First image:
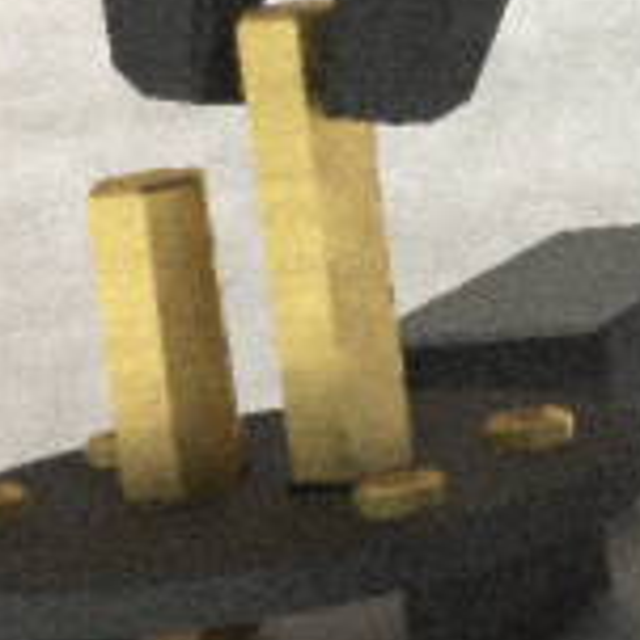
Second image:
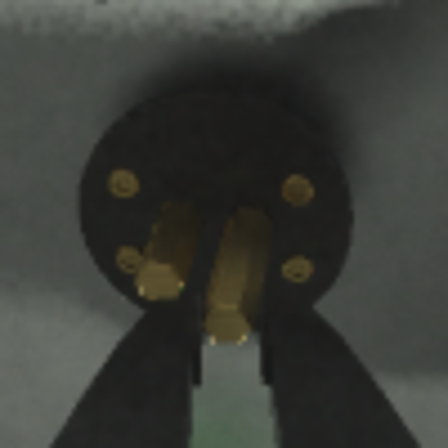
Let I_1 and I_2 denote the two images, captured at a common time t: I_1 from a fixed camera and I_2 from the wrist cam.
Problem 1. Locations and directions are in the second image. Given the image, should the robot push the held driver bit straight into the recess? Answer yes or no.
Yes. It's lined up and straight, so slide it straight in.
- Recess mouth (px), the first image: [353, 476]
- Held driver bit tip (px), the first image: [355, 473]
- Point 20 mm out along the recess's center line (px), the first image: [314, 165]
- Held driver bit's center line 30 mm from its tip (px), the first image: [296, 5]
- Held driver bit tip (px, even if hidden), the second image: [250, 224]
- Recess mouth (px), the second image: [250, 224]
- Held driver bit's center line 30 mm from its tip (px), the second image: [226, 325]
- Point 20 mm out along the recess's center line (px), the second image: [235, 288]
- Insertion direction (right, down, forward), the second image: [0.14, -0.40, 0.91]
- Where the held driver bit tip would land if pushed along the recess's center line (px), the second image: [250, 223]
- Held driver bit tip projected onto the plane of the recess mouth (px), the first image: [355, 475]
